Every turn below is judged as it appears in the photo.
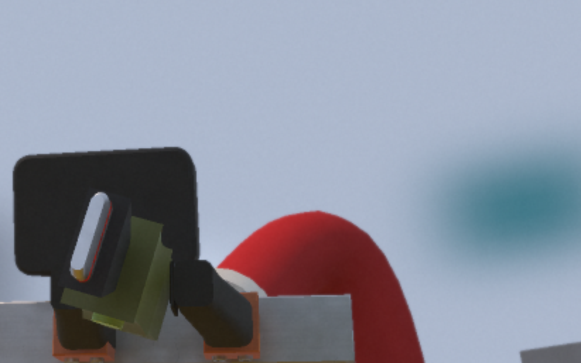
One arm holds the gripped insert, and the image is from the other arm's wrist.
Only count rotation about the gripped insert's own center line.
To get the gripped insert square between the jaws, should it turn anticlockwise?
yes
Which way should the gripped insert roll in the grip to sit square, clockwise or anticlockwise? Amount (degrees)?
anticlockwise, 17 deg
